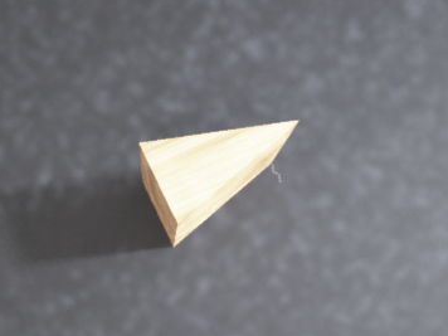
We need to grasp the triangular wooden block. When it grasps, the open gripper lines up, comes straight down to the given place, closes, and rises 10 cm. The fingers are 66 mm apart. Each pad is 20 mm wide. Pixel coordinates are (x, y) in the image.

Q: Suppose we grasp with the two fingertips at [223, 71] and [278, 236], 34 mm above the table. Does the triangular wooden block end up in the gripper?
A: Yes.
